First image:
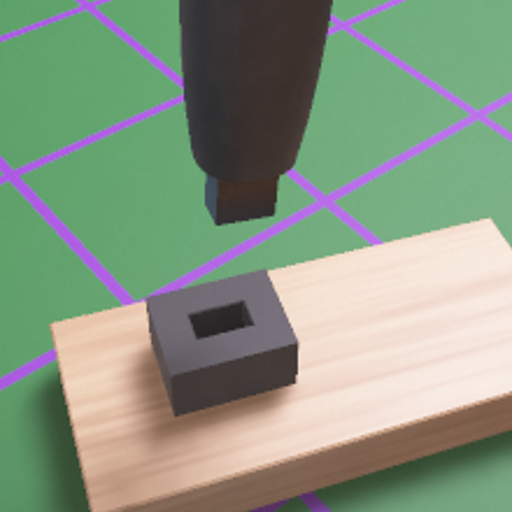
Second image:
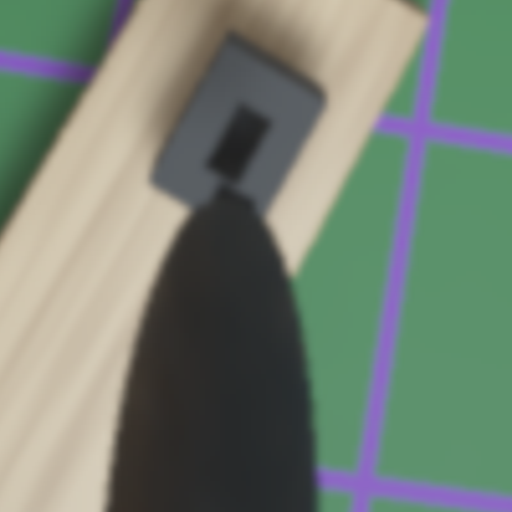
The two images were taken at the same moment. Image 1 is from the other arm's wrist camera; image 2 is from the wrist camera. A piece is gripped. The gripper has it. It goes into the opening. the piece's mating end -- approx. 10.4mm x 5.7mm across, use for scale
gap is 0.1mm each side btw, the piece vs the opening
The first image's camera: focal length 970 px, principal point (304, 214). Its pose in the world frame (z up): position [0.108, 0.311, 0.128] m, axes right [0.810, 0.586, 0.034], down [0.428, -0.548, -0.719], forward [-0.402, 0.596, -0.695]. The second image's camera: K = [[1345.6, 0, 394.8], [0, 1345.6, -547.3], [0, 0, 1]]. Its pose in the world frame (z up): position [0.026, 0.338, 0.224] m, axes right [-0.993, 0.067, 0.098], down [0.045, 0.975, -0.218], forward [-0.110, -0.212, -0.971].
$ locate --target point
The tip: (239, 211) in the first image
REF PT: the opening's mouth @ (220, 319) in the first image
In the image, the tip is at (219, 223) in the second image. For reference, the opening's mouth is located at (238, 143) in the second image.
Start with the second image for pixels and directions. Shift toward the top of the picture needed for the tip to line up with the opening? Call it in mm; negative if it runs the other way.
3.3

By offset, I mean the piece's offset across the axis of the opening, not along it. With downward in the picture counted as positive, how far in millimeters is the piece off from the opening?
+3.3 mm

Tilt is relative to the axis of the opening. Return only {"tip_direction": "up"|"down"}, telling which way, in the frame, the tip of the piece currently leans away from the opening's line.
{"tip_direction": "up"}

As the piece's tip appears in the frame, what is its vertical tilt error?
Tip tilted up
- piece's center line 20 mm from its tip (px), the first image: (247, 108)
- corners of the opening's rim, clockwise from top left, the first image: (188, 314), (243, 300), (253, 324), (197, 338)
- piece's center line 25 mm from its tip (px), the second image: (216, 322)
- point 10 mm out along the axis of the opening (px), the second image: (237, 162)
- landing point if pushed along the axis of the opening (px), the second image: (224, 166)
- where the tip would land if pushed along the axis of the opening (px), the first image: (241, 315)

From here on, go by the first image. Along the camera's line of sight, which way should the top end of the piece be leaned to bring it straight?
Toward the camera

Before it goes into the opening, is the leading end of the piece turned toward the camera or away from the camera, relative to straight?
toward
